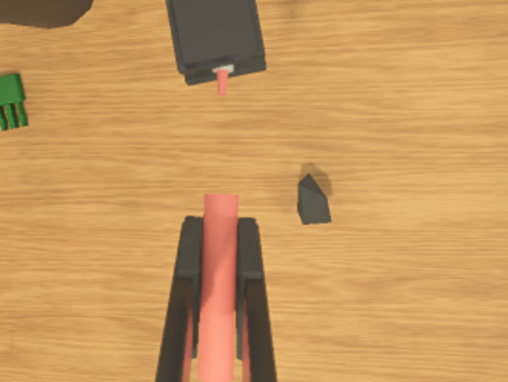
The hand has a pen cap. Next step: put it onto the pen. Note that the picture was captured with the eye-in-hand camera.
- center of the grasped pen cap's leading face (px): (221, 194)
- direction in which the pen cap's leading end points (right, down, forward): [0.03, -1.00, 0.04]
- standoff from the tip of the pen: 27.1 mm
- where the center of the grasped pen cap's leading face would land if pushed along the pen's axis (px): (223, 97)
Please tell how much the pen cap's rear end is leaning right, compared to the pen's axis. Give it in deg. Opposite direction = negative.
0
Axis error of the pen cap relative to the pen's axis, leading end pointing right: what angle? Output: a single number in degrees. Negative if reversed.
0
